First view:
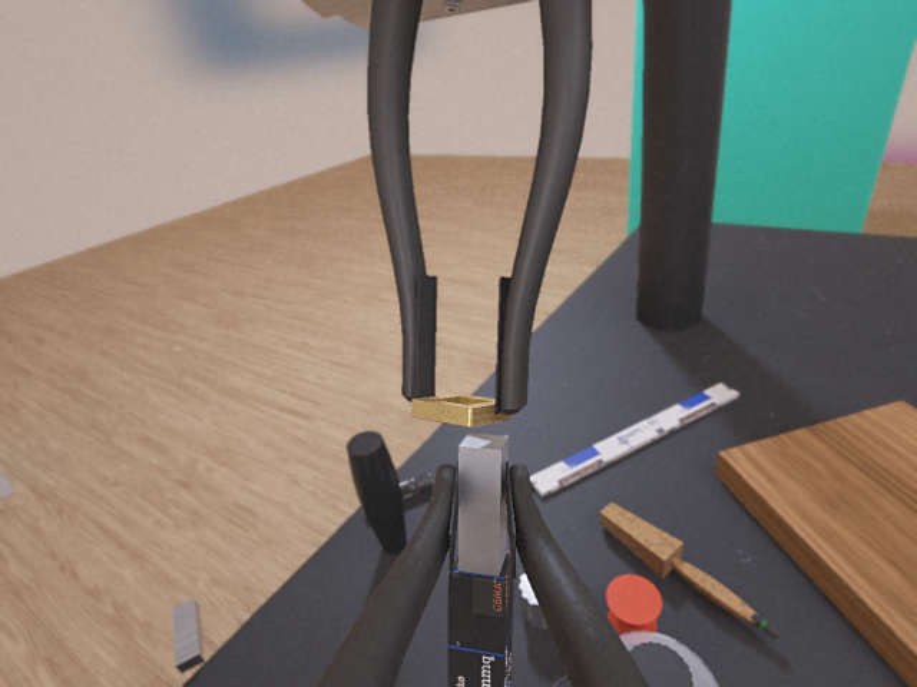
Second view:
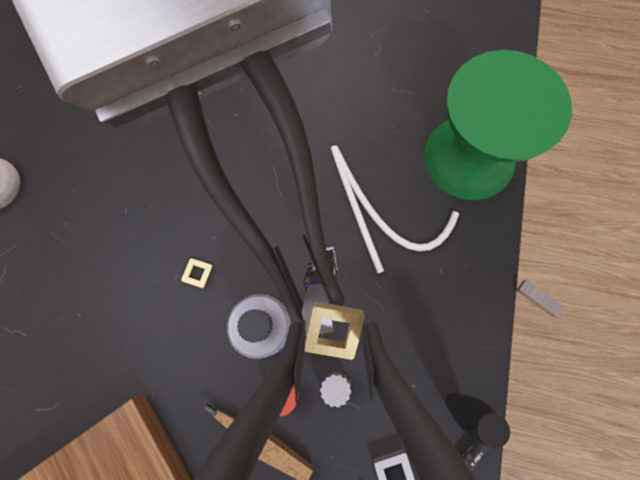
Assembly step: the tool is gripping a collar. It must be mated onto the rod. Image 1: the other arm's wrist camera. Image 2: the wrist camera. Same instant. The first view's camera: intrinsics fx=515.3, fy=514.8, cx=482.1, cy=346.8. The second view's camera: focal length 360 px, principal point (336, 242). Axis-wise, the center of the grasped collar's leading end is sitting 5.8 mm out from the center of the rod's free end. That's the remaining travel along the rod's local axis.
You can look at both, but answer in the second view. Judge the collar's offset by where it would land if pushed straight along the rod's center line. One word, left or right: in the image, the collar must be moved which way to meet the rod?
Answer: left
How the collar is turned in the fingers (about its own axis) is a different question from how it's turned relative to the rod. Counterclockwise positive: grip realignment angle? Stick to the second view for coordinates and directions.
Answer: +12°
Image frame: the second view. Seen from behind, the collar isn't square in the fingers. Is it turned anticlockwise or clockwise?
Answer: clockwise
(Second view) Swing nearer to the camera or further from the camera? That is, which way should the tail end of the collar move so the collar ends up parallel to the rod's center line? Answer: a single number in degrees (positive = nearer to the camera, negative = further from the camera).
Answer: 8
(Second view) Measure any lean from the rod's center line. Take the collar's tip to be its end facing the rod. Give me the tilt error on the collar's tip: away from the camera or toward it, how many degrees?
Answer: Toward the camera, 8°
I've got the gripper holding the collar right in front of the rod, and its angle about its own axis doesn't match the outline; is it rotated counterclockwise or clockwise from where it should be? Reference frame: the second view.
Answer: It's rotated 22° clockwise from where it should be.
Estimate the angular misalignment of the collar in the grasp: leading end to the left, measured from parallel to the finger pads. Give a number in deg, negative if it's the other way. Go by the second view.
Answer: 1
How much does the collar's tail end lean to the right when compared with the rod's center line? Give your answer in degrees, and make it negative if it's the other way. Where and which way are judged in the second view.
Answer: 1
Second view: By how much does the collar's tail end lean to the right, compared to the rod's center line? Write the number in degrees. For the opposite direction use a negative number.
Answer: 1
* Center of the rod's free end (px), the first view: (484, 441)
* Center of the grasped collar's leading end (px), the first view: (462, 418)
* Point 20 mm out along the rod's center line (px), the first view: (485, 371)
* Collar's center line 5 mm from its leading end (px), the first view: (462, 400)
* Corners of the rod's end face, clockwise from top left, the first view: (469, 432), (508, 436), (501, 450), (458, 446)
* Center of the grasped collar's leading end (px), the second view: (333, 327)
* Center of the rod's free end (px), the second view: (317, 321)
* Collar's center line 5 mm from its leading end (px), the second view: (334, 333)
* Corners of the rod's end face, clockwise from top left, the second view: (301, 311), (328, 306), (333, 331), (306, 336)
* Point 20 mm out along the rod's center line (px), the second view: (315, 342)
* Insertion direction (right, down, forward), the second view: [-0.01, -0.18, 0.98]
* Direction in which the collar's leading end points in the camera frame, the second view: [-0.02, -0.30, 0.95]
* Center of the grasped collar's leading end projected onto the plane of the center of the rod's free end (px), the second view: (333, 321)
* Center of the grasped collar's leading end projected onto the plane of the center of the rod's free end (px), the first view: (461, 437)
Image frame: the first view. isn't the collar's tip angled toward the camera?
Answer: yes
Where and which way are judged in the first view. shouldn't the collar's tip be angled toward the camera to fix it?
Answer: no
